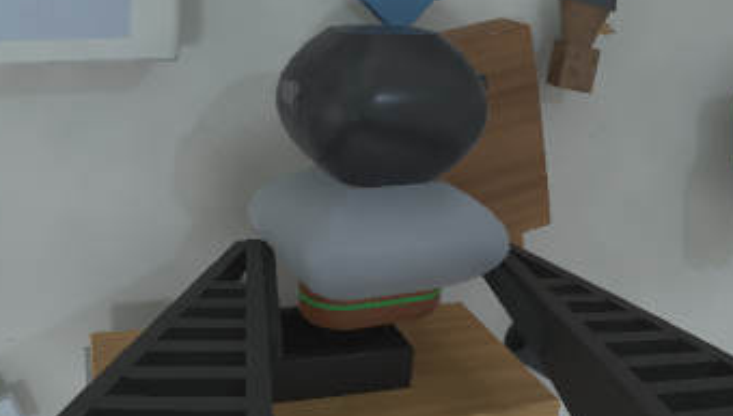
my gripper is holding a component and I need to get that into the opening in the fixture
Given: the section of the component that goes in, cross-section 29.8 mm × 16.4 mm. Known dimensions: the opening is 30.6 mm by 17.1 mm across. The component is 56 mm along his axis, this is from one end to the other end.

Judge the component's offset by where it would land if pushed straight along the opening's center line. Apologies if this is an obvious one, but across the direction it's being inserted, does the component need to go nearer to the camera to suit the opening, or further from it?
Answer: nearer
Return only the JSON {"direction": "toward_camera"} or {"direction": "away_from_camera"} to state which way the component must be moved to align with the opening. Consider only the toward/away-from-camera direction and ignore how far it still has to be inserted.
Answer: {"direction": "toward_camera"}
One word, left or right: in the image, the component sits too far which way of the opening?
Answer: right
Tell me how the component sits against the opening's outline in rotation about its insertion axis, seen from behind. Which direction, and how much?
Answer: Counterclockwise, 4 degrees
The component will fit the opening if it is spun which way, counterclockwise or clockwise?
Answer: clockwise
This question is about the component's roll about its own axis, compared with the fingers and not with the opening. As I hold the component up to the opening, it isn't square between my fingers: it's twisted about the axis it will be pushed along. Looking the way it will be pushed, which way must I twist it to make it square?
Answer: Clockwise
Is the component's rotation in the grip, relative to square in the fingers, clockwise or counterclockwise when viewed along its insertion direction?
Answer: Counterclockwise
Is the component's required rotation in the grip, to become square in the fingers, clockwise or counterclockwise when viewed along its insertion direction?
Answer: Clockwise
